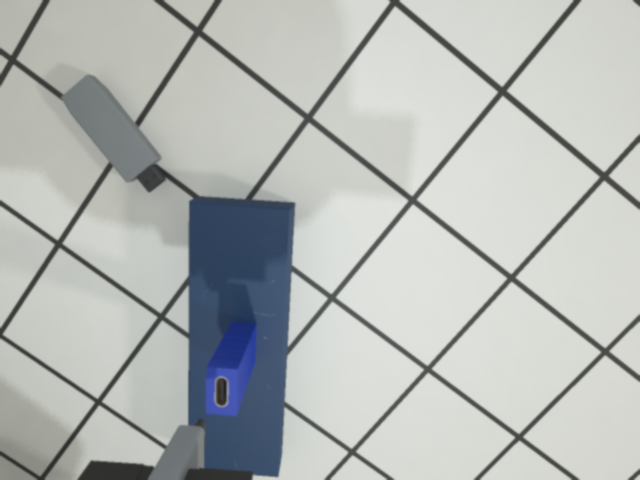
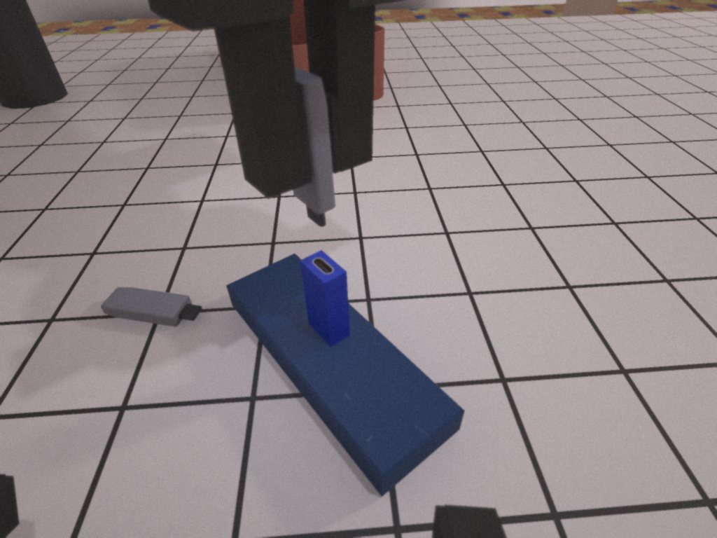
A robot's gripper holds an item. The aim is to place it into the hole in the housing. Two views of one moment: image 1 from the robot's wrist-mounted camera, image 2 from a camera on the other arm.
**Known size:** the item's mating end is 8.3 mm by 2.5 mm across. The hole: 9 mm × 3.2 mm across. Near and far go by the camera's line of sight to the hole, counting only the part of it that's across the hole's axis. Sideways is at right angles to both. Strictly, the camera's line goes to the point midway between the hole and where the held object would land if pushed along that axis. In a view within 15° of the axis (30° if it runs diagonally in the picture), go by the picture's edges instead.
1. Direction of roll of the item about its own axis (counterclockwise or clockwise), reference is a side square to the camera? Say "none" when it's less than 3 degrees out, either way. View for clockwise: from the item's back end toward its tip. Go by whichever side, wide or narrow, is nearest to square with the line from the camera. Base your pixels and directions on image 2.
Counterclockwise
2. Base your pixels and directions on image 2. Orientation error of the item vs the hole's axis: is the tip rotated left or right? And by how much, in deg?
1 degree right
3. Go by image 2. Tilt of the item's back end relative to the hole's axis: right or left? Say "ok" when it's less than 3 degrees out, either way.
ok
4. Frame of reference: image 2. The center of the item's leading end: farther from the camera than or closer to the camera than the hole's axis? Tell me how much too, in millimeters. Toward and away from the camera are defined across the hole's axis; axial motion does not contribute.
0.3 mm closer
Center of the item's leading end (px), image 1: (200, 432)
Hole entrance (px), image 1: (221, 391)
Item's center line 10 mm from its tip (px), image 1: (187, 461)
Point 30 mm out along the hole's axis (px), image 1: (189, 466)
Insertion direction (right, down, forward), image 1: [0.04, -0.21, 0.98]
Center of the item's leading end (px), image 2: (316, 220)
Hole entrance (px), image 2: (322, 265)
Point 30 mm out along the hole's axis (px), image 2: (315, 187)
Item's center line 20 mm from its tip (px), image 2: (309, 161)
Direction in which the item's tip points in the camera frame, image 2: [0.04, 0.74, 0.67]
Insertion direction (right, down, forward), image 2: [0.02, 0.75, 0.66]
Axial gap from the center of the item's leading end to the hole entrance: 18.5 mm
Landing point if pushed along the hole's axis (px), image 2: (321, 266)
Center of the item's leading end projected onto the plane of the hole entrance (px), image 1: (219, 391)
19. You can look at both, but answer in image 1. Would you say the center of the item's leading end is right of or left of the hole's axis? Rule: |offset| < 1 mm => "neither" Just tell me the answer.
neither
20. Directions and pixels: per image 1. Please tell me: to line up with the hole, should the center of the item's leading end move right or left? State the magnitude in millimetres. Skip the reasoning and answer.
0.6 mm right
